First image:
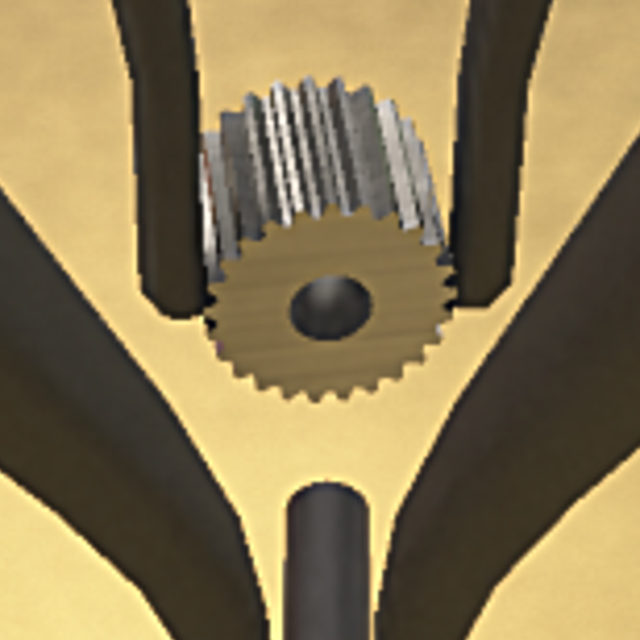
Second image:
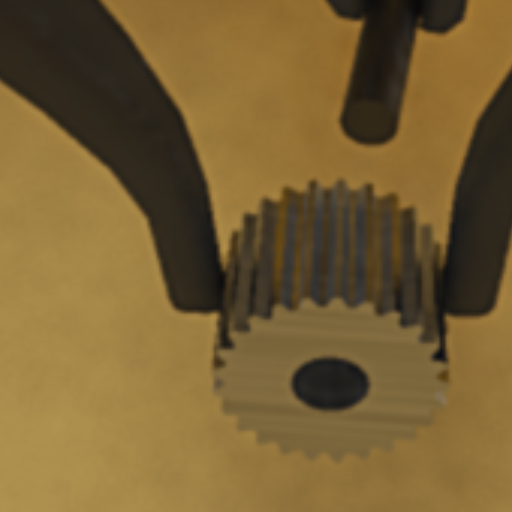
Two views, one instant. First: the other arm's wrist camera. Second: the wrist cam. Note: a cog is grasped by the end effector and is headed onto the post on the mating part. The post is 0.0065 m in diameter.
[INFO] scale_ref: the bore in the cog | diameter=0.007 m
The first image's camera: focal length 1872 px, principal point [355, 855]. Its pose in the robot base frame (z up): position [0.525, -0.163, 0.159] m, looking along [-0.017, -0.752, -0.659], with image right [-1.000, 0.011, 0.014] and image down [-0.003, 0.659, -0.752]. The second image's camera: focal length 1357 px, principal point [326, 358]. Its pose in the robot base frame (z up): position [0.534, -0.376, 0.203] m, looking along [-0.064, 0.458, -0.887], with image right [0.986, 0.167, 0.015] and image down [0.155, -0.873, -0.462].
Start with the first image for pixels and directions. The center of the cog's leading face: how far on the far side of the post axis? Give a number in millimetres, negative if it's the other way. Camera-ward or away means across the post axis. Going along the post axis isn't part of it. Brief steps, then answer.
The first image: leading end at [331, 309], post at [327, 513]
The second image: leading end at [334, 265], post at [368, 123]
Let g be the gap along the axis, d the offset away from the first image's camera, and s the offset to the right in the first image
s ≈ 0.3 mm
In the first image it looks 16.5 mm out along the axis: 0.67 g - 0.74 d = 16.5
In the second image it looks 13.8 mm out along the axis: 0.66 g + 0.75 d + 0.06 s = 13.8
Solving: g = 22.8 mm, d = -1.7 mm
Answer: -1.7

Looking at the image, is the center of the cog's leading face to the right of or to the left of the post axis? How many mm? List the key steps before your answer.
Leading end at [331, 309], post at [327, 513]
Gap along the axis ≈ 22.7 mm
Pushed straight on, it lands at [330, 496]
Its miss has a component of 3.5 px to the right
Scale that way ≈ 13.31 px/mm
Offset = 3.5 / 13.31 = 0.3 mm
Answer: Right, 0.3 mm

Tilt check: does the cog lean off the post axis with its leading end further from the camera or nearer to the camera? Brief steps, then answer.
Leading end at [331, 309]
10 mm back along its center line: [315, 227]
If it were straight, that would be at [331, 236]
The difference has a component of 10.1 px nearer to the camera
At about 10.23 px/mm, that's 10.1 / 10.23 = 1.0 mm
Its back end leans asin(1.0 / 10) = 6° that way, so its leading end points further from the camera
Answer: Further

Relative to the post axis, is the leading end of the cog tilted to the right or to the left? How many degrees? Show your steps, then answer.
Leading end at [331, 309]
10 mm back along its center line: [315, 227]
If it were straight, that would be at [331, 236]
The difference has a component of 15.2 px to the left
At about 11.74 px/mm, that's 15.2 / 11.74 = 1.3 mm
Its back end leans asin(1.3 / 10) = 7° that way, so its leading end points to the right
Answer: Right, 7 degrees
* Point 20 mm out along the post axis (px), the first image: [327, 346]
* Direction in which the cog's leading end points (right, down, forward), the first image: [0.14, 0.84, -0.52]
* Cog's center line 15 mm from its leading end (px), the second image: [330, 377]
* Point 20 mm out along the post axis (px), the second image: [340, 256]
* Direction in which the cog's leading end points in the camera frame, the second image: [0.03, -0.71, 0.70]
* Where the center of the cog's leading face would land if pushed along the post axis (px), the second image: [367, 111]
